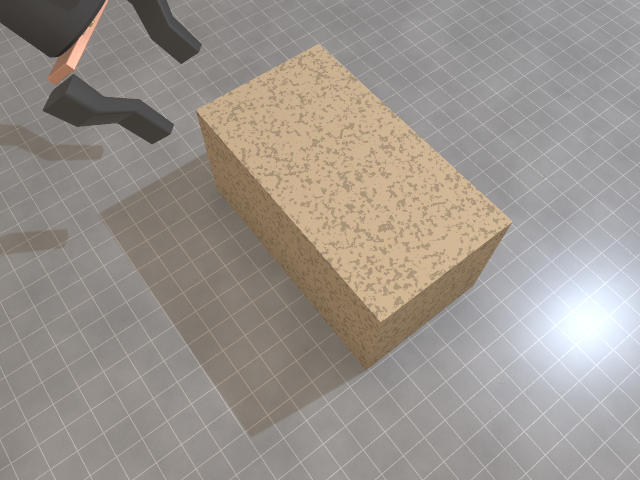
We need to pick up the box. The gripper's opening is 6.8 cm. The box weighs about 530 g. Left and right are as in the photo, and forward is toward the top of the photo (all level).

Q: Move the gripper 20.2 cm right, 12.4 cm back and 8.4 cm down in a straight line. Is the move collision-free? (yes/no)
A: no
